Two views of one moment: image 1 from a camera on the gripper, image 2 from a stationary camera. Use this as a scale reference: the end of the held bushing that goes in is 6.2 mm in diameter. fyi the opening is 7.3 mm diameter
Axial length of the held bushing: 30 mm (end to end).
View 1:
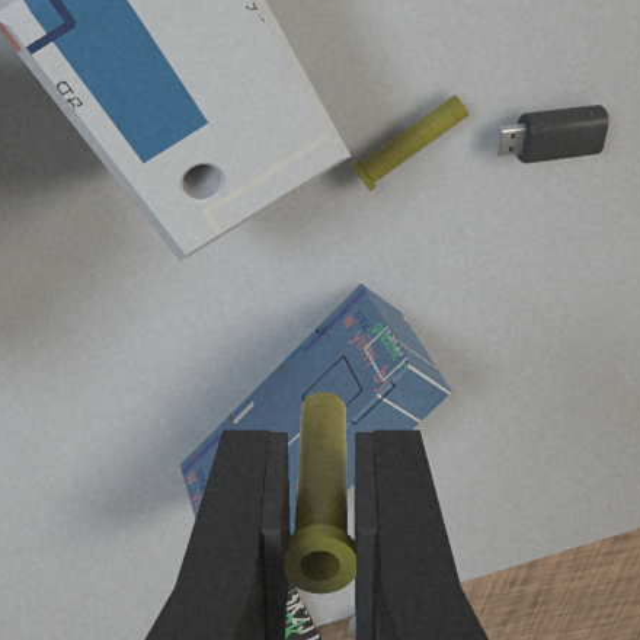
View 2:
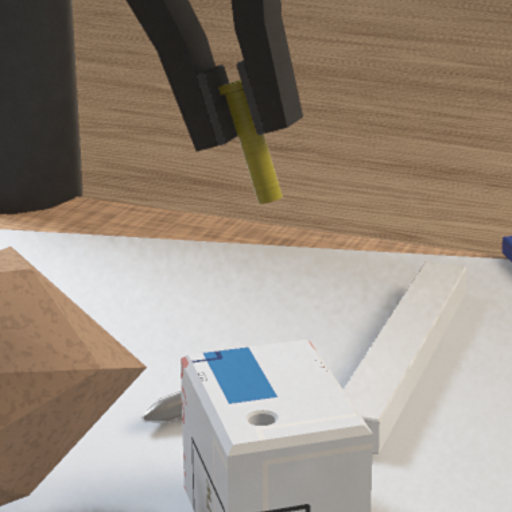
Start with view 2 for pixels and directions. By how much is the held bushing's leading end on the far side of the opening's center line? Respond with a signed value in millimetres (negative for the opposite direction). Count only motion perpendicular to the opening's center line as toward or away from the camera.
-2.9

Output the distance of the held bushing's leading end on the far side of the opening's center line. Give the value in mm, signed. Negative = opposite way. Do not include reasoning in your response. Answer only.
-2.9

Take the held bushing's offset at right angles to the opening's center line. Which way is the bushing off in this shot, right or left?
It's off to the right.

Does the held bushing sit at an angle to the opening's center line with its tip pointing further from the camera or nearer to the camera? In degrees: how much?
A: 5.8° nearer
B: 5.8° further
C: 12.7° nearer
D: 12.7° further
C

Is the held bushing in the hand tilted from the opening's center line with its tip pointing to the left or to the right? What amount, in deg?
16.3° right

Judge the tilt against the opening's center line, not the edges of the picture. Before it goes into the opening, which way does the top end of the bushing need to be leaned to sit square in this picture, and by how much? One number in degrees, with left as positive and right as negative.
-16.3°
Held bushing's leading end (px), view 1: (323, 411)
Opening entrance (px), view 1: (202, 183)
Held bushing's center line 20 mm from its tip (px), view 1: (321, 506)
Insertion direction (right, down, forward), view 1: [-0.32, -0.57, 0.75]
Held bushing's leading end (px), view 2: (270, 200)
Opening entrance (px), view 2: (262, 417)
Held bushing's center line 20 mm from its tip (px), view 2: (246, 122)
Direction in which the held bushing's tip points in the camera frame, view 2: [0.27, 0.95, 0.19]
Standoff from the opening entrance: 62.0 mm
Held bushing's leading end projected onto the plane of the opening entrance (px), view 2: (271, 423)
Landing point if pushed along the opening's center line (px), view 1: (219, 192)

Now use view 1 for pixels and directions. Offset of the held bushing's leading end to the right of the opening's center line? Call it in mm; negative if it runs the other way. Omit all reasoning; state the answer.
2.1

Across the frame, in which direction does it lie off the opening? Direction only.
right
